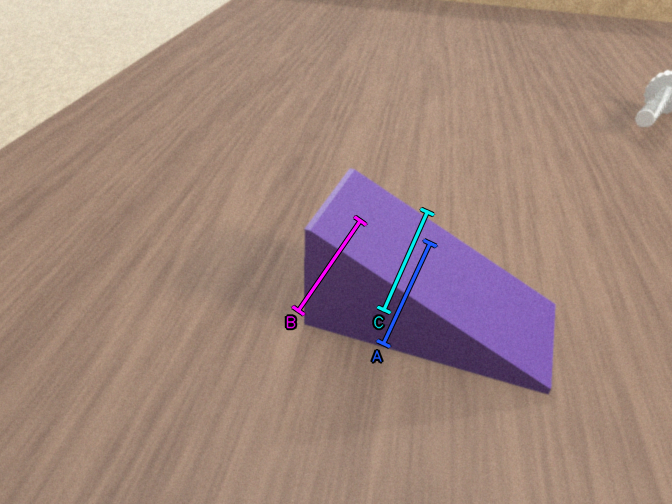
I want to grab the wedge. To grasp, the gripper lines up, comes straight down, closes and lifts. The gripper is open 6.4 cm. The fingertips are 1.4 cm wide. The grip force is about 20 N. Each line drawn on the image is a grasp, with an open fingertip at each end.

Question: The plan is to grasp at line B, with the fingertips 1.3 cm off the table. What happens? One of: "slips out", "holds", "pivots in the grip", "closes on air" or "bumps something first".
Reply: holds
